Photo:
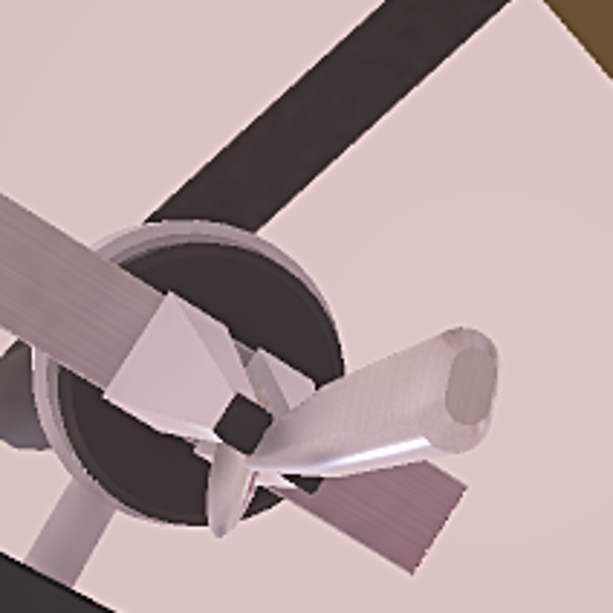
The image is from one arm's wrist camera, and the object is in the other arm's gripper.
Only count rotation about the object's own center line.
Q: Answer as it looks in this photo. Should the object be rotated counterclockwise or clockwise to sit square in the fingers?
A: clockwise
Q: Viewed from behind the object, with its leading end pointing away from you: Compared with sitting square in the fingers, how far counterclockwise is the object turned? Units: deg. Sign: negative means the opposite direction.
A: -18
